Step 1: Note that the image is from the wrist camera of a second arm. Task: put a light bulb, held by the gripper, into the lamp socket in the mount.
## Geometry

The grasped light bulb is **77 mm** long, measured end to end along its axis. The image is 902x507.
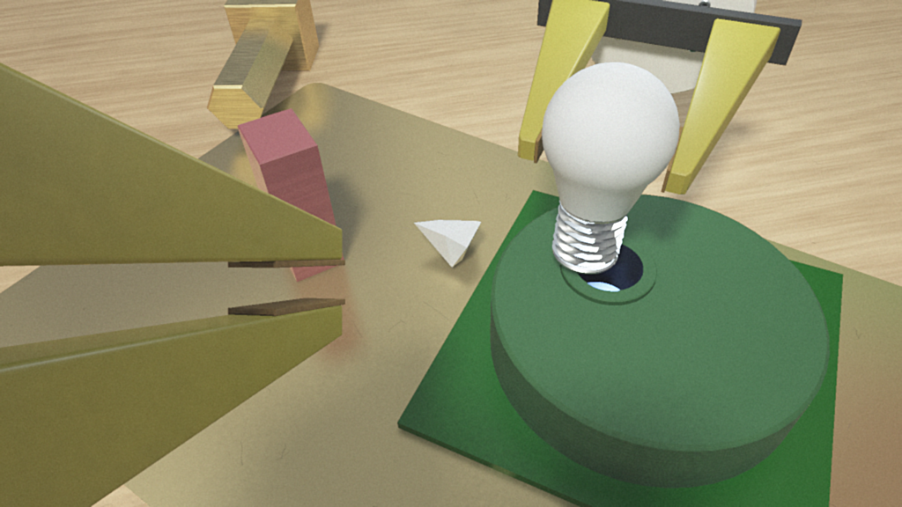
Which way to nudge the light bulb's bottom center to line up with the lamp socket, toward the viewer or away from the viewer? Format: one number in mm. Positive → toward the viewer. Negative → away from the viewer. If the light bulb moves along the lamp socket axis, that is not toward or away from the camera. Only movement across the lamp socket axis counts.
0.8
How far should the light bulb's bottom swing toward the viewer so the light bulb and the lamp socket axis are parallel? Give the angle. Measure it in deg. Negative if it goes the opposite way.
-7
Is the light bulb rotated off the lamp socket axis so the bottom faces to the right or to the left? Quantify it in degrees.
Left, 1 degree
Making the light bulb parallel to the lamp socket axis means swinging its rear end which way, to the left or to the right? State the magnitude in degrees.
Left, 1 degree
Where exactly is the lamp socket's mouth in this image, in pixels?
x=608, y=264
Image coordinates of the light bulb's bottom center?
x=583, y=254
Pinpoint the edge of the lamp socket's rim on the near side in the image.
x=604, y=289
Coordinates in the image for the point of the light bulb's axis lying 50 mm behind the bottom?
x=606, y=143
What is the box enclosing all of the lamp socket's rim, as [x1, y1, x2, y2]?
[574, 240, 643, 290]
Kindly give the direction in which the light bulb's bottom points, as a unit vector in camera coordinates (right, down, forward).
[-0.02, 0.77, 0.64]
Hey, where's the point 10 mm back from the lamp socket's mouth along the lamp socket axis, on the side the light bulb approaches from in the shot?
x=612, y=247
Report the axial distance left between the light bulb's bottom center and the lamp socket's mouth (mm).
2.5 mm
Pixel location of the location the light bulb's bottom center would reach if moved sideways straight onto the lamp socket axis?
x=609, y=260
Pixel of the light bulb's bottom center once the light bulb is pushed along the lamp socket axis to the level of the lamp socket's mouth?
x=583, y=258
